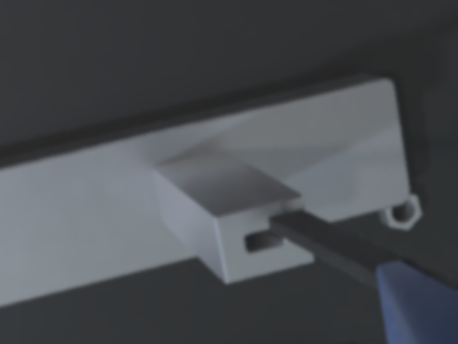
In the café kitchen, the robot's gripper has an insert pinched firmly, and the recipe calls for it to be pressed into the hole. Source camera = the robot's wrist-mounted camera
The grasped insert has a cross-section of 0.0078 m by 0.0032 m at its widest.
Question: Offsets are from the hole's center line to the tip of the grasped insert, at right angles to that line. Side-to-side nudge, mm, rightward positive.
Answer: -2.9 mm

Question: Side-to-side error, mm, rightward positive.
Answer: 2.9 mm

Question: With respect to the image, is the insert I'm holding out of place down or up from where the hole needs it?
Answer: up

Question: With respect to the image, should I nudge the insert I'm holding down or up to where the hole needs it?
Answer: down

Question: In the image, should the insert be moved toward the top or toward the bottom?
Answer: Bottom

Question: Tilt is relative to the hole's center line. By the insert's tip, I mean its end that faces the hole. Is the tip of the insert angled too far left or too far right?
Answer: Too far left

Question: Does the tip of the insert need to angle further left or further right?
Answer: Further right
